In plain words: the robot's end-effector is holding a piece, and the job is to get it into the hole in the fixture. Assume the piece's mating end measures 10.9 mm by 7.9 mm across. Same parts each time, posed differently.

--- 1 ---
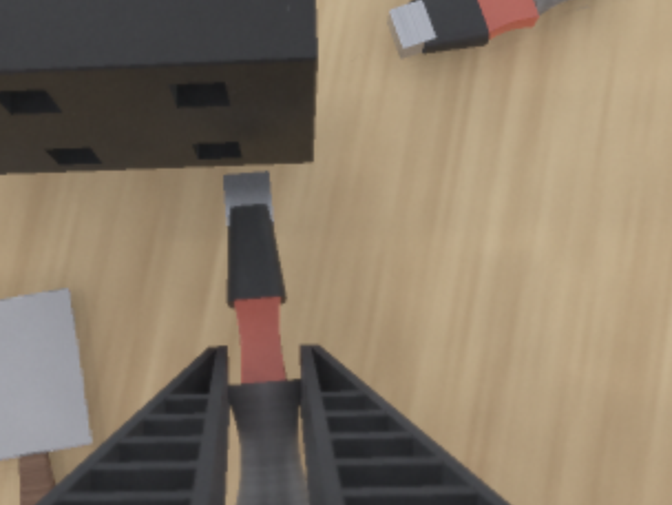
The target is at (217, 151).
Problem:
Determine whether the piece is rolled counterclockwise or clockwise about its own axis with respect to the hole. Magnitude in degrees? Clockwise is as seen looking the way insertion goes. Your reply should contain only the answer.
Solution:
2° clockwise

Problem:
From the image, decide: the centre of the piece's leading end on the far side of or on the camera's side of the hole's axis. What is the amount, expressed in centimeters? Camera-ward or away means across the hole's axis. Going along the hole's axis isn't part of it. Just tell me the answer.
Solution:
0.23 cm to the camera's side

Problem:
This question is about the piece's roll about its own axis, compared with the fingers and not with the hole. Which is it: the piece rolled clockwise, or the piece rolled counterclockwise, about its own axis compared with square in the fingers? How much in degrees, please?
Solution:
0°

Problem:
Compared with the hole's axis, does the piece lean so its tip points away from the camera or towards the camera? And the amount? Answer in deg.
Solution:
2° towards

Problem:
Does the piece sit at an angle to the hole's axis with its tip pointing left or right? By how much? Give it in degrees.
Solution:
3° left
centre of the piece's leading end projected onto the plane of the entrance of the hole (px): (245, 147)

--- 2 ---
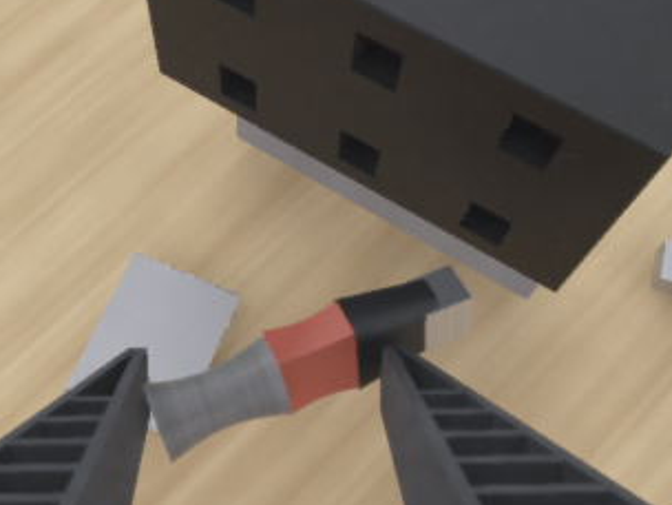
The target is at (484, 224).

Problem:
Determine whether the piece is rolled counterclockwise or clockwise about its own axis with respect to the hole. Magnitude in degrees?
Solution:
19° counterclockwise

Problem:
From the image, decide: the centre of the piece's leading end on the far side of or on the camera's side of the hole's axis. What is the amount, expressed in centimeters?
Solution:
0.37 cm to the far side

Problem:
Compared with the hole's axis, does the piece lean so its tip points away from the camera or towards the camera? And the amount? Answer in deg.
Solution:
1° away

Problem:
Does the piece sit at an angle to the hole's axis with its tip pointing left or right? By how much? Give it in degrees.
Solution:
35° right
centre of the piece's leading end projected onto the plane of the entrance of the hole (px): (494, 240)

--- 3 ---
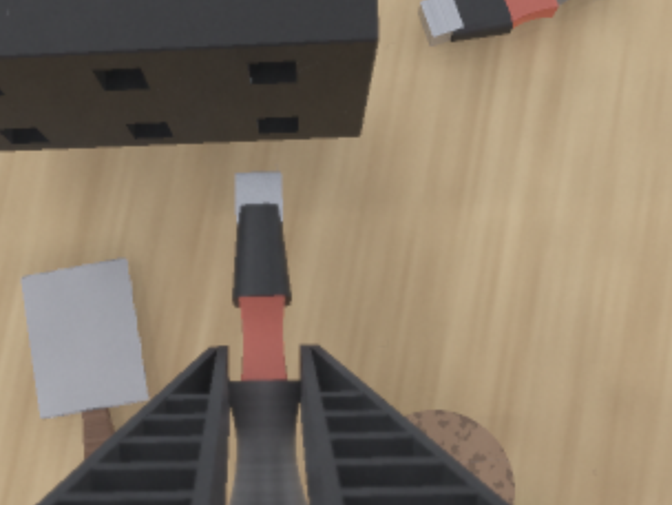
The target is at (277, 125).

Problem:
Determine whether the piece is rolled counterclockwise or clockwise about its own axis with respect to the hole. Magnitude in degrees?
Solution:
2° clockwise

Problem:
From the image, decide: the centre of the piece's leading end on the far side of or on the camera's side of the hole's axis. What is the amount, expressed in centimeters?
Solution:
2.26 cm to the camera's side

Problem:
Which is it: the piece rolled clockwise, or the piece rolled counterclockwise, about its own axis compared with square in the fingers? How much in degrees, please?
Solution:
0°

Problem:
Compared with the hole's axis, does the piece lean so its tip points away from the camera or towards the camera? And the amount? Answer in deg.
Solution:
0°

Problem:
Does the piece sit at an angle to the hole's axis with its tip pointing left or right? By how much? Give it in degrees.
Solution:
0°
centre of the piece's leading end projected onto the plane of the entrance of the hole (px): (255, 90)

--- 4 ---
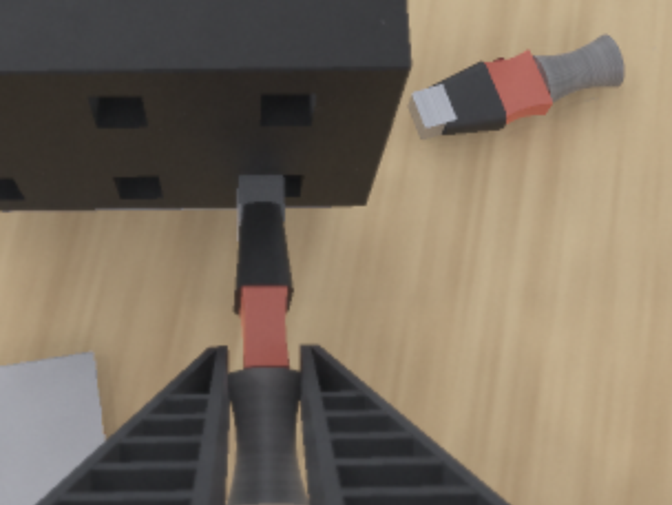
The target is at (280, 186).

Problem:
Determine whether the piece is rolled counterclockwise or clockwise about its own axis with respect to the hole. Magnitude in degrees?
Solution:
2° clockwise

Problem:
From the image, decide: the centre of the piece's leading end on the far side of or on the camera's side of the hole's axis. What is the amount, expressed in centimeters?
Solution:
0.08 cm to the camera's side

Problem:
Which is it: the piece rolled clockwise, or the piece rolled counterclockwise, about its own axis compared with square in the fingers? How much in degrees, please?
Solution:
3° clockwise

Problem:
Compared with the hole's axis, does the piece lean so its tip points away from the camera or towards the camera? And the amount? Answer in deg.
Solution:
2° away

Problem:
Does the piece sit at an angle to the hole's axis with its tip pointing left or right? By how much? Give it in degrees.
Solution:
0°
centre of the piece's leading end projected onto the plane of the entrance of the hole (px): (259, 185)
